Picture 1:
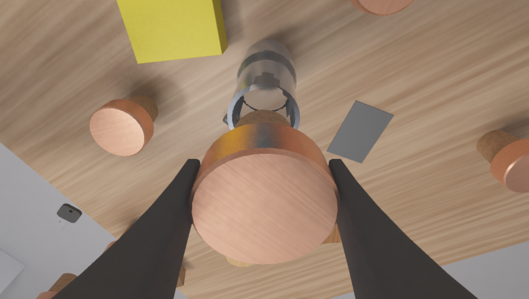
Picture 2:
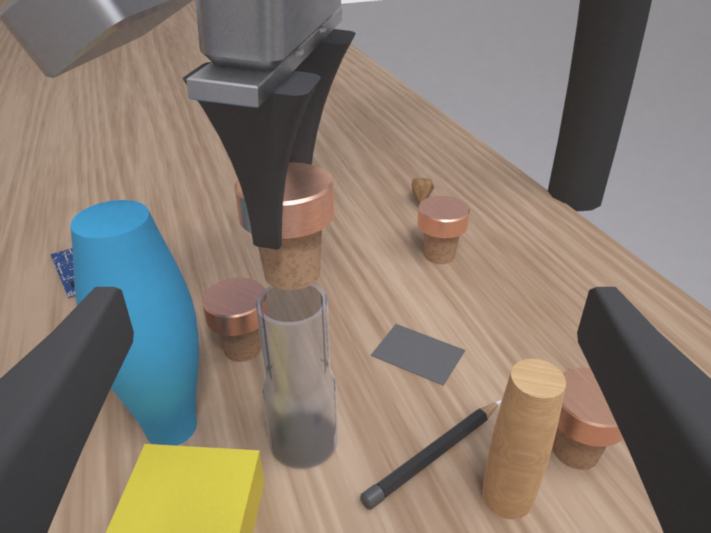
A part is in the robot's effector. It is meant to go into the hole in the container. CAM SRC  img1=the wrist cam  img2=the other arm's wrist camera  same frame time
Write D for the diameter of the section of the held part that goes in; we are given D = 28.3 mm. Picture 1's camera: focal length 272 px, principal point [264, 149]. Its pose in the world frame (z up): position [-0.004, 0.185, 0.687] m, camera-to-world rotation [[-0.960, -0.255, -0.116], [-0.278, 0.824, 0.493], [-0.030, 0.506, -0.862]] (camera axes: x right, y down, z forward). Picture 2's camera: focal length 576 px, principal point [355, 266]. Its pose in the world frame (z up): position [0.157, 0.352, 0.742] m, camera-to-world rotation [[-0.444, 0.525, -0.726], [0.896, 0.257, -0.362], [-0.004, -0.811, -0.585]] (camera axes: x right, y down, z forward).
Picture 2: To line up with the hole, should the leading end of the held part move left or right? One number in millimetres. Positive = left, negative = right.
+1.5

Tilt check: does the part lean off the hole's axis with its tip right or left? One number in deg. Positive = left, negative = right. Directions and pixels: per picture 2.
0

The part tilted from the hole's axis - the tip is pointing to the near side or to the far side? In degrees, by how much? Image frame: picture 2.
Near side, 3°
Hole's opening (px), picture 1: [263, 119]
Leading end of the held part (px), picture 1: [263, 138]
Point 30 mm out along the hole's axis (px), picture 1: [260, 153]
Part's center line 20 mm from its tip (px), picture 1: [263, 164]
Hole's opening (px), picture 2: [291, 301]
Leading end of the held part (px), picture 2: [292, 274]
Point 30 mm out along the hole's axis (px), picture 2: [286, 247]
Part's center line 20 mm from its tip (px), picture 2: [288, 235]
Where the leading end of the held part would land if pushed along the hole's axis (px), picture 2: [294, 301]
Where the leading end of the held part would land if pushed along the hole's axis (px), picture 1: [264, 121]

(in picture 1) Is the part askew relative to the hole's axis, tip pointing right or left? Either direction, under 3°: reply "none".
none

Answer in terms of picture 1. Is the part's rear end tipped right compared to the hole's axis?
Yes
